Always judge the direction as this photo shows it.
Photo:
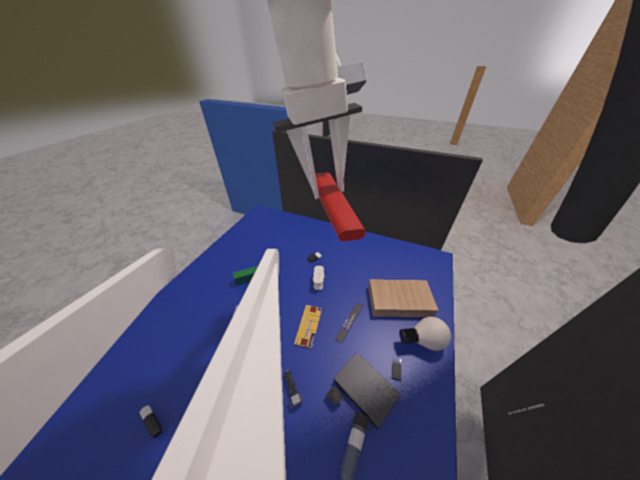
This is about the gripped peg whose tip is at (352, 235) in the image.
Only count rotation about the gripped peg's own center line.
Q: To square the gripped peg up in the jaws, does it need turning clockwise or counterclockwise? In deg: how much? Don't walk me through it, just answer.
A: Counterclockwise, 13.1 degrees
